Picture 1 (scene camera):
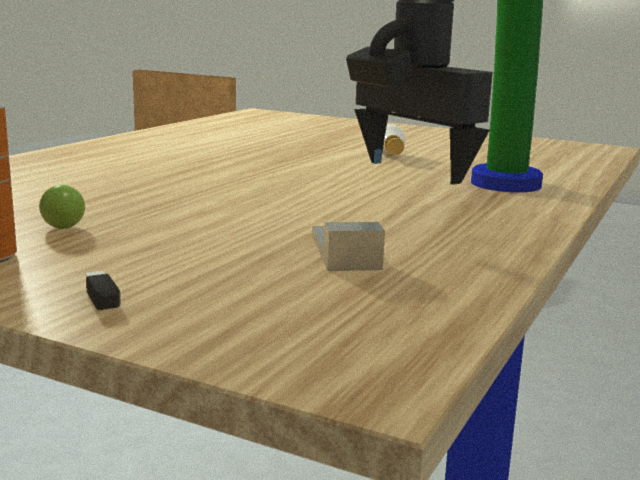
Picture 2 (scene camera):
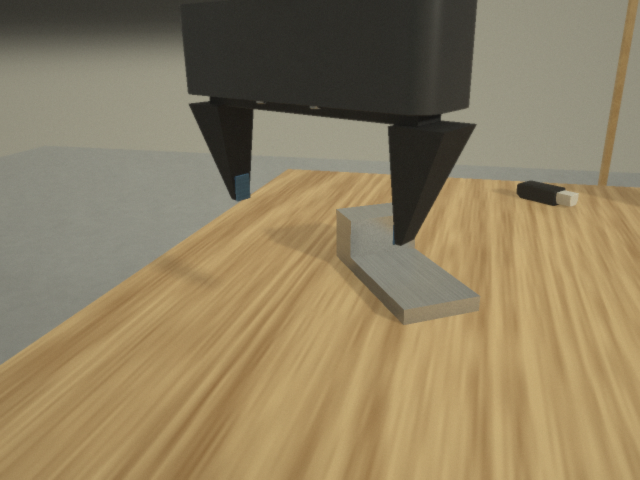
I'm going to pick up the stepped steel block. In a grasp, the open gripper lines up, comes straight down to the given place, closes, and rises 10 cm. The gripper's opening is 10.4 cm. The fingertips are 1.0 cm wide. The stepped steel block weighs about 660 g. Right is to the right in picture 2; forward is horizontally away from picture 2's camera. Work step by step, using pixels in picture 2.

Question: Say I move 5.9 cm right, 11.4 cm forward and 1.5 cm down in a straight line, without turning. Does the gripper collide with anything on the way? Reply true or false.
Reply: Path of the gripper's tip: (312, 218) to (397, 186)
Height above the table: 6.5 cm to 5.0 cm
Nothing is in the way.
Answer: false
